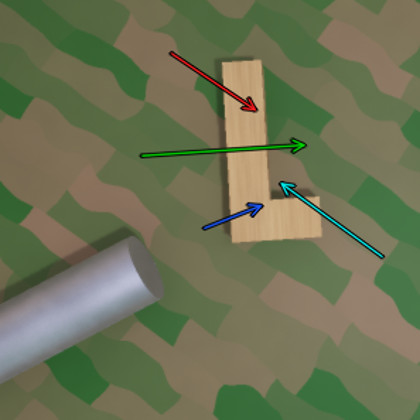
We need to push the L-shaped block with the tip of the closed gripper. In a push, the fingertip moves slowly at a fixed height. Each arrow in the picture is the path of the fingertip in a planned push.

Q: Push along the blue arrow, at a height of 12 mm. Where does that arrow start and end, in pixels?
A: From (204, 228) to (260, 205)

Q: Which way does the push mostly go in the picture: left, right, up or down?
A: right

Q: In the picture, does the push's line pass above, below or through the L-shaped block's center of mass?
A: Below it

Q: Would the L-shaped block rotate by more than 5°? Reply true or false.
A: true
